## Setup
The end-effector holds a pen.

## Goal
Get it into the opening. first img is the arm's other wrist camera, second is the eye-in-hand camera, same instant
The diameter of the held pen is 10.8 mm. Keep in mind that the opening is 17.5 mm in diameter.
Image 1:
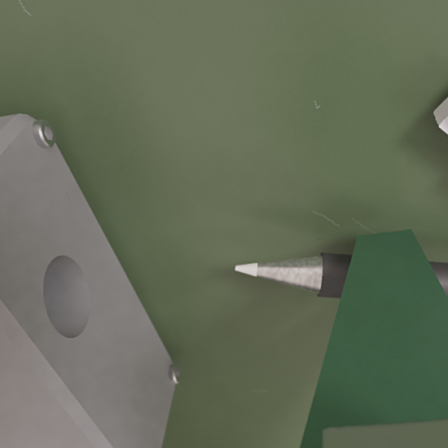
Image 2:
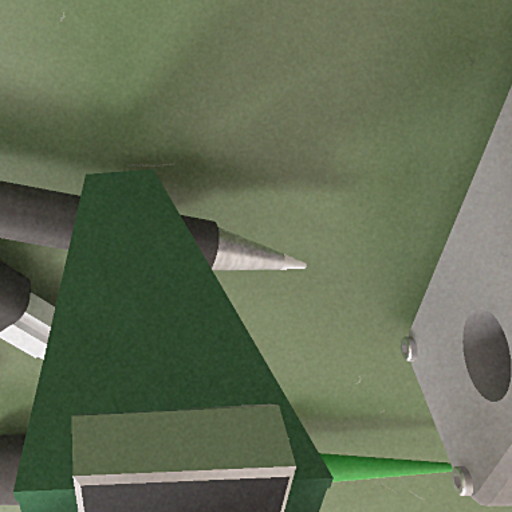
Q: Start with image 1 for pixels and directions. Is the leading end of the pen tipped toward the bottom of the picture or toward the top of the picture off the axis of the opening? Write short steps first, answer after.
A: Leading end at (235, 268)
50 mm back along its center line: (438, 283)
If it were straight, that would be at (446, 236)
The difference has a component of 47.1 px toward the bottom of the picture
At about 4.17 px/mm, that's 47.1 / 4.17 = 11.3 mm
Its back end leans asin(11.3 / 50) = 13° that way, so its leading end points toward the top of the picture
So: up
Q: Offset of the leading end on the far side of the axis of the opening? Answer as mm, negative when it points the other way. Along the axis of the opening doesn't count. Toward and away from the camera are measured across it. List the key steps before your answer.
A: Image 1: leading end at (235, 268), opening at (68, 296)
Image 2: leading end at (305, 265), opening at (485, 354)
Let g be the gap along the axis, d the offset away from image 1's camera, and s the offset downward in image 1
s ≈ -0.8 mm
In image 1 it looks 36.4 mm out along the axis: 0.87 g + 0.5 d = 36.4
In image 2 it looks -17.9 mm across the axis (down is positive): -1.0 d + 0.09 s = -17.9
Solving: g = 31.6 mm, d = 17.8 mm
So: +17.8
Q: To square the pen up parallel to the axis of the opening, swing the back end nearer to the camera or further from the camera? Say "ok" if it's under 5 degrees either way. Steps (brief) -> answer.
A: If it were straight, the pen would be seen about 76° from end-on
It's seen about 87° from end-on
Its back end leans 87 - 76 = 11° further from the camera, so its leading end points nearer to the camera
So: nearer
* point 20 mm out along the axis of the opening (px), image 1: (160, 282)
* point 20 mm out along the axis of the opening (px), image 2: (376, 356)
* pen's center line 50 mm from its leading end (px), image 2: (61, 220)
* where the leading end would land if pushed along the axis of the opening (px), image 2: (472, 260)
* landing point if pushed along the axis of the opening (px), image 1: (108, 287)
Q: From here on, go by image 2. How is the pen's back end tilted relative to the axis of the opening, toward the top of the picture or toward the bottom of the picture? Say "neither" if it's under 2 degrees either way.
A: up
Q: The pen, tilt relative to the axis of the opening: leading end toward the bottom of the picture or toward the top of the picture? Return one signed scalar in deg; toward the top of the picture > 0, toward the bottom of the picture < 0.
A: -11
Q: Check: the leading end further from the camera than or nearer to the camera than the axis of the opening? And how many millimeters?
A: further, 0.4 mm
